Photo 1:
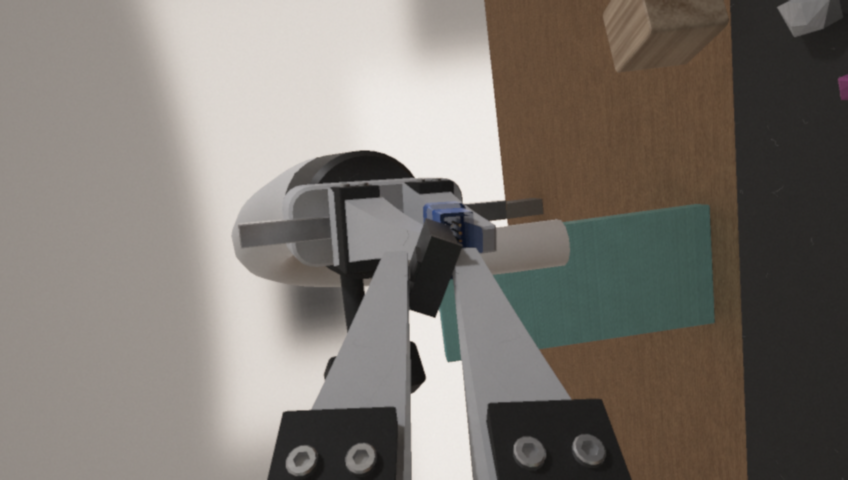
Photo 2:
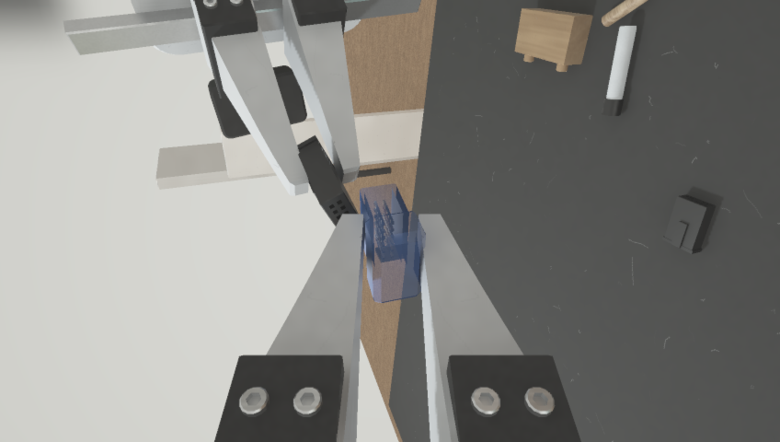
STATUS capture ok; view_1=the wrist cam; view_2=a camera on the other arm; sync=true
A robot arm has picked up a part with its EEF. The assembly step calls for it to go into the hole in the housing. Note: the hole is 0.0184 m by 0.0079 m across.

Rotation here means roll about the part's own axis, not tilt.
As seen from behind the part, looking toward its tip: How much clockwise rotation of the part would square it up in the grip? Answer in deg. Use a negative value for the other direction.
-22
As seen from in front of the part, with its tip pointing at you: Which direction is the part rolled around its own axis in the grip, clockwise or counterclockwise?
Counterclockwise
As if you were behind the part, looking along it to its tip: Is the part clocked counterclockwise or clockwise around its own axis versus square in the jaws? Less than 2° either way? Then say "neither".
Clockwise
